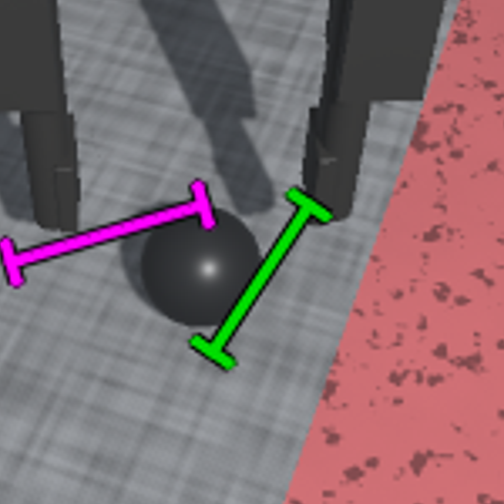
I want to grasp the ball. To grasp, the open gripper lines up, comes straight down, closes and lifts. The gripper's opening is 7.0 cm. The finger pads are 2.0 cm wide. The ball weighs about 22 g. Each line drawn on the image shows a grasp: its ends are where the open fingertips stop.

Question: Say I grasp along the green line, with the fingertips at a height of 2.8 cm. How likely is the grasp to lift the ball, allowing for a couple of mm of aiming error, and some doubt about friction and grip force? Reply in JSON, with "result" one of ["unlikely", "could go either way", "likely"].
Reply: {"result": "unlikely"}
